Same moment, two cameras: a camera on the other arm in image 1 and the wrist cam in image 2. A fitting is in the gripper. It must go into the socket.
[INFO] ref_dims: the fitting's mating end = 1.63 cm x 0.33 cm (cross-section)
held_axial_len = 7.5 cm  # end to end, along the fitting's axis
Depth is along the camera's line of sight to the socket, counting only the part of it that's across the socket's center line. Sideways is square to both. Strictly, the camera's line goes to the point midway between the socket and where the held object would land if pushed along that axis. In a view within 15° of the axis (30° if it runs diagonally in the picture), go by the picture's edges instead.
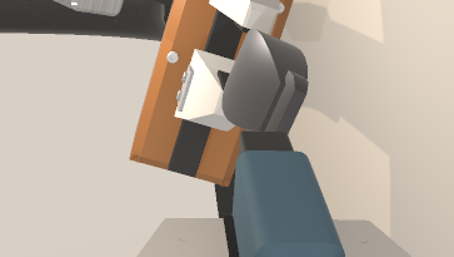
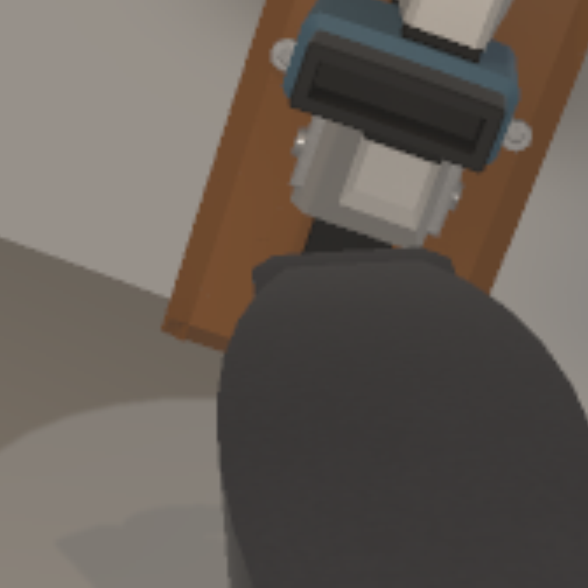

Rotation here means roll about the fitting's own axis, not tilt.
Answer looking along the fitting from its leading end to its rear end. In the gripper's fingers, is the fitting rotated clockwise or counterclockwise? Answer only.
clockwise

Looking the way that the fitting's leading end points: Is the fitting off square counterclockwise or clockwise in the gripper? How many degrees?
5° counterclockwise
